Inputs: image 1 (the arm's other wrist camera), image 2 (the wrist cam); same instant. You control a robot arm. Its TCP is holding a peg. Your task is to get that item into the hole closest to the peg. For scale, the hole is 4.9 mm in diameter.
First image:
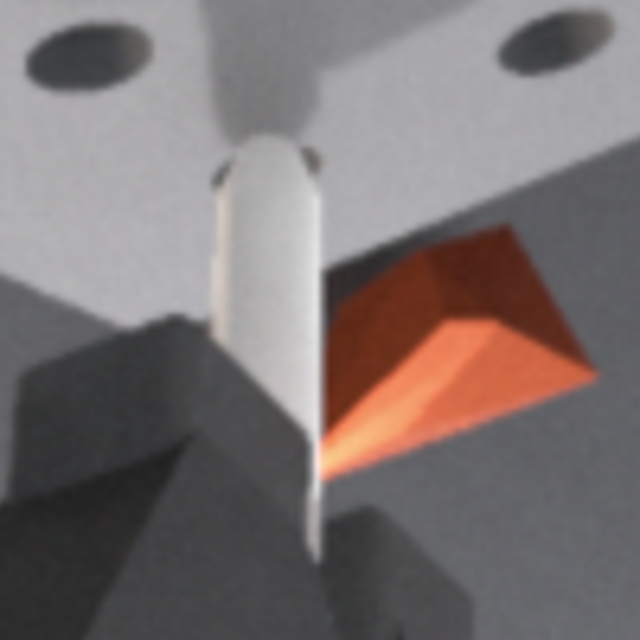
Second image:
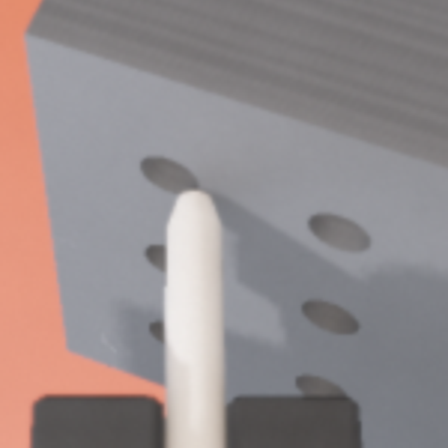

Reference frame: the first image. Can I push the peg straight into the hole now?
No. Swing the peg's back end 10 degrees to the right and 18 degrees further from the camera, pivoting on its leading end. Shift the peg 2.6 mm further from the camera. Then push it straight in.
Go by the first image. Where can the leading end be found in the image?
[269, 157]
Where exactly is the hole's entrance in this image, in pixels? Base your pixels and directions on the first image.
[267, 173]
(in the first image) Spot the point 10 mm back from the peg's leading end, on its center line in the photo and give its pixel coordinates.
[265, 350]
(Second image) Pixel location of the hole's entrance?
[169, 175]
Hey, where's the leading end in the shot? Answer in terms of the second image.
[194, 200]
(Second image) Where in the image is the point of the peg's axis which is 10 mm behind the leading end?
[195, 324]
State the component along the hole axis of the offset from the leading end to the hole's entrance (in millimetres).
0.6
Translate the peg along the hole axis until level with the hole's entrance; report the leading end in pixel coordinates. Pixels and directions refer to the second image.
[197, 194]
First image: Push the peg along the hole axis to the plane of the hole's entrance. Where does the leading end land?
[266, 144]
